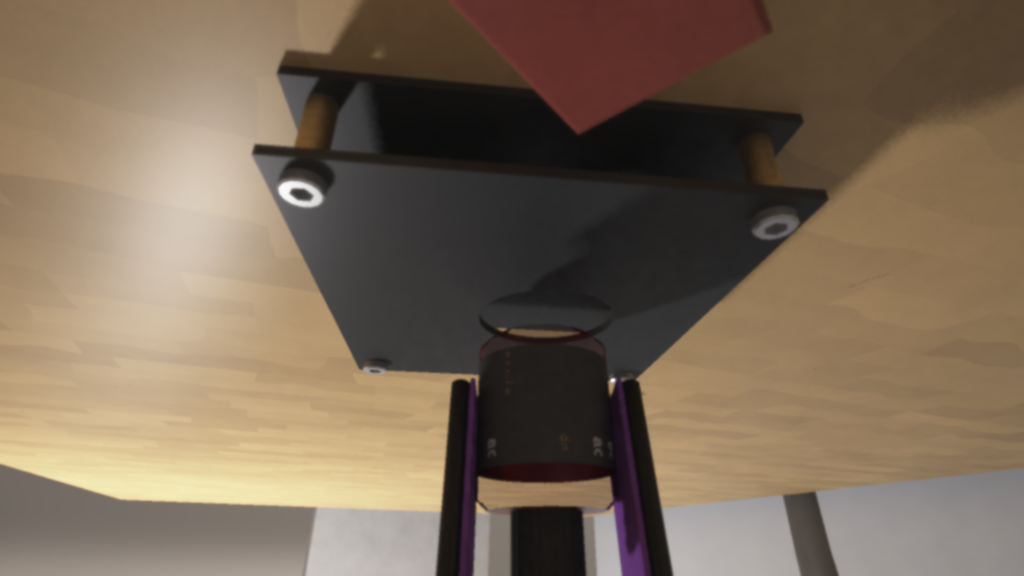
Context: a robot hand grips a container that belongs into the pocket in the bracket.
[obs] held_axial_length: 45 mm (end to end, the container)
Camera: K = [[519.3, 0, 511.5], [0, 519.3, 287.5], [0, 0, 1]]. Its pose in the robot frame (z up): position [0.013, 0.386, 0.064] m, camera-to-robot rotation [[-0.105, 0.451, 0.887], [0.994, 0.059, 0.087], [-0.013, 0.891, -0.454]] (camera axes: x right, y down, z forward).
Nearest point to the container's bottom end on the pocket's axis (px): (546, 347)
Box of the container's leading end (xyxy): [489, 323, 594, 362]
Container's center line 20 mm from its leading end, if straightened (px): (543, 439)
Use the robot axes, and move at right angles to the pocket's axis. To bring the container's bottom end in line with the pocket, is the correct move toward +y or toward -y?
+y
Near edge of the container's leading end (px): (541, 323)
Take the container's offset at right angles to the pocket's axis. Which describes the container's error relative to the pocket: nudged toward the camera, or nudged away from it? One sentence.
It's nudged toward the camera.
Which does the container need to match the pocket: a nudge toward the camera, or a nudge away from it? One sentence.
It needs a nudge away from the camera.
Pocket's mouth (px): (545, 320)
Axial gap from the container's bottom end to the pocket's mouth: 6.7 mm
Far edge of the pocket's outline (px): (545, 344)
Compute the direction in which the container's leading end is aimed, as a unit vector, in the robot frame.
[0.01, -0.01, -1.00]
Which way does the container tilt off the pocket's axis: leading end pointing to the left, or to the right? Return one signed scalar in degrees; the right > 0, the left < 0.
-0.8
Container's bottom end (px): (541, 345)
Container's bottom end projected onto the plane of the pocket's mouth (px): (541, 317)
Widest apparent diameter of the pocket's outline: 135 px
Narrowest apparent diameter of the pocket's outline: 54 px
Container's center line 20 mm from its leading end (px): (544, 438)
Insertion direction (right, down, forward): [0.01, -0.89, 0.45]
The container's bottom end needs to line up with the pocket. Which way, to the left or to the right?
Right
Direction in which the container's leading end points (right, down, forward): [0.00, -0.89, 0.46]
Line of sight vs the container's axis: 68.6 deg
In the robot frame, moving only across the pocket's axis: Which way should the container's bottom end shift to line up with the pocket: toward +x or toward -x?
+x
